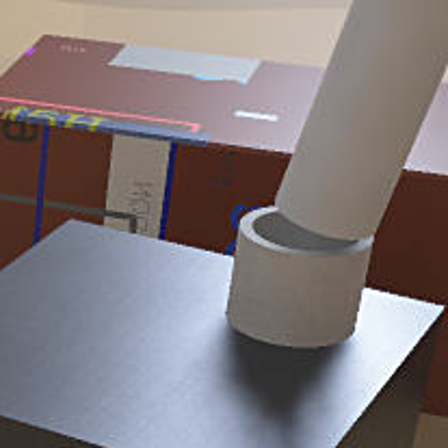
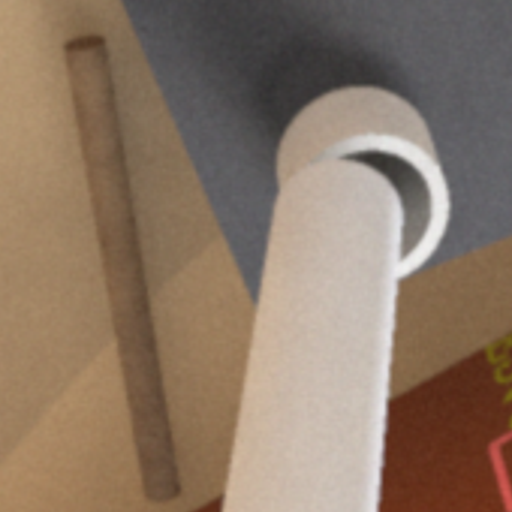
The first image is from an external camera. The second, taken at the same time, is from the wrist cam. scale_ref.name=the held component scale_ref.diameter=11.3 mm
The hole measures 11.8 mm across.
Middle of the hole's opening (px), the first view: (306, 230)
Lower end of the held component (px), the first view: (325, 215)
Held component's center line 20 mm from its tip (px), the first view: (396, 42)
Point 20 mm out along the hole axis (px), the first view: (337, 55)
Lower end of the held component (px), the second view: (337, 217)
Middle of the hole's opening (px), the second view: (366, 212)
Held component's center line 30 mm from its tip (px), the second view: (311, 417)
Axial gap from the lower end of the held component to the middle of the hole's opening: 3.1 mm
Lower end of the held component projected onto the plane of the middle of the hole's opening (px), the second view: (334, 203)
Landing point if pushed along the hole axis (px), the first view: (320, 240)
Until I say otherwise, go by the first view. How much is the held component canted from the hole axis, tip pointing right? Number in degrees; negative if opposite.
-11
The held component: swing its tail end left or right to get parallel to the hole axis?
Left
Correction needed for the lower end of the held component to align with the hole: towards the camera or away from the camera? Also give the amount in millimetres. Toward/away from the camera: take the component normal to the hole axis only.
Away, 2.6 mm
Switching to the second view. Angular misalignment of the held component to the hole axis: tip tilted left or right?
Right
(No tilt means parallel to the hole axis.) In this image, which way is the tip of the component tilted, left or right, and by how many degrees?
Right, 10 degrees
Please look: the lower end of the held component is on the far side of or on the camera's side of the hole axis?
Camera's side
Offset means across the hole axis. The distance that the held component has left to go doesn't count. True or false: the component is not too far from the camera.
True
